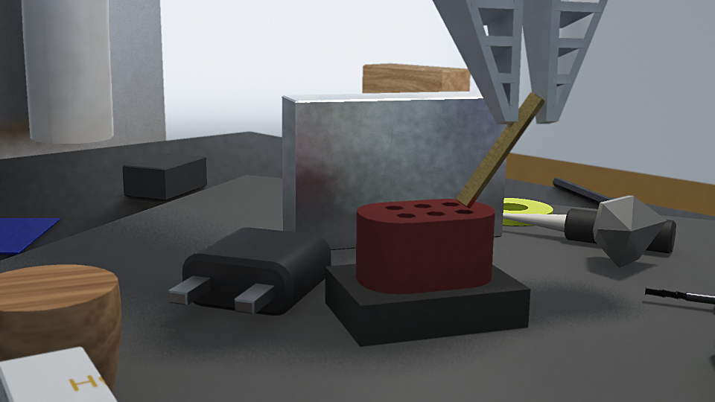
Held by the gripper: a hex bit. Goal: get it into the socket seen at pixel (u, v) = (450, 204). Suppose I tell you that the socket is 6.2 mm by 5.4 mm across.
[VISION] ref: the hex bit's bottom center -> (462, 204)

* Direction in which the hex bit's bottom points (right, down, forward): [-0.56, 0.82, 0.14]
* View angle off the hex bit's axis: 86 degrees
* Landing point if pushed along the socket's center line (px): (462, 211)

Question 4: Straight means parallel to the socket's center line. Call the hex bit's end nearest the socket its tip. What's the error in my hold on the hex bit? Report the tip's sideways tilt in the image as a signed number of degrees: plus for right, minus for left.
-32°

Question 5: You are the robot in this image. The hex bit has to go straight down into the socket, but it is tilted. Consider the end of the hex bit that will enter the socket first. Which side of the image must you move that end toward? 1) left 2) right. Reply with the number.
2

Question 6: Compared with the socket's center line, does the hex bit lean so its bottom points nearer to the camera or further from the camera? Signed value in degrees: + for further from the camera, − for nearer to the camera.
-8

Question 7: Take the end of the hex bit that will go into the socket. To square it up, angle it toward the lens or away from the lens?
Away from the lens

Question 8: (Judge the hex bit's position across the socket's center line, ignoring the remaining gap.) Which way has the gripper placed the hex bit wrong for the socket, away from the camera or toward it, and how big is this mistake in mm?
Toward the camera, 9 mm.

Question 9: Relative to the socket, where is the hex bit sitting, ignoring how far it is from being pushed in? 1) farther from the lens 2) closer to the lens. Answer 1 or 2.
2
